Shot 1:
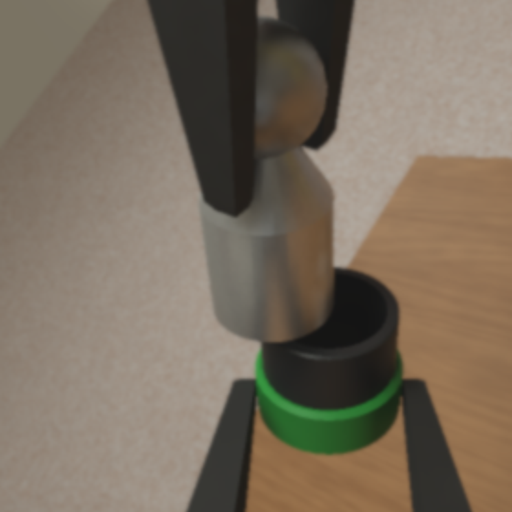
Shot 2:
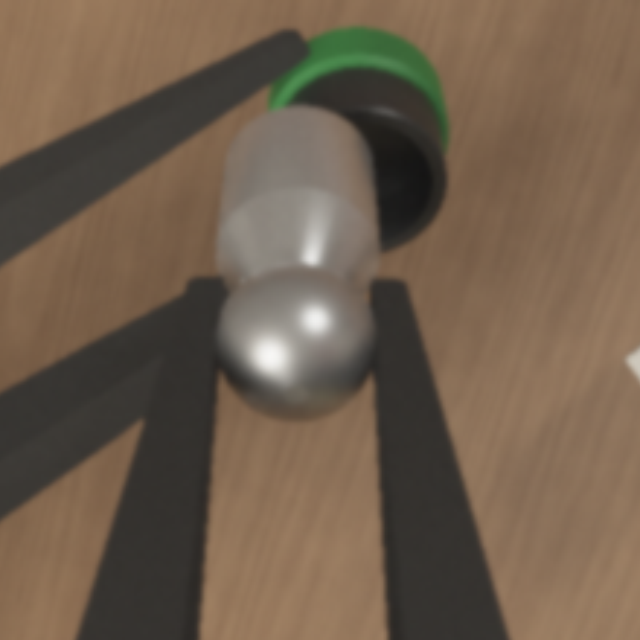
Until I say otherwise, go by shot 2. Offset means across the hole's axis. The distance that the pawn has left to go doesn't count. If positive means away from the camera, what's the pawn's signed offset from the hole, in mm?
-6.2 mm
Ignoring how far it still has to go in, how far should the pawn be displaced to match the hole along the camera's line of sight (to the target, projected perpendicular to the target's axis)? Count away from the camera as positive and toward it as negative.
+6.2 mm
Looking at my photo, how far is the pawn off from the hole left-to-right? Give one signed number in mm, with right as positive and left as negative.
-8.8 mm
